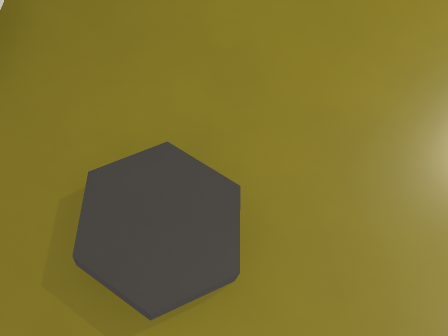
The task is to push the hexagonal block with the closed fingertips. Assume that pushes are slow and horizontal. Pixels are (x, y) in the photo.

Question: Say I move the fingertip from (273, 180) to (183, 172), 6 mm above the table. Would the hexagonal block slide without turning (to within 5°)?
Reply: No
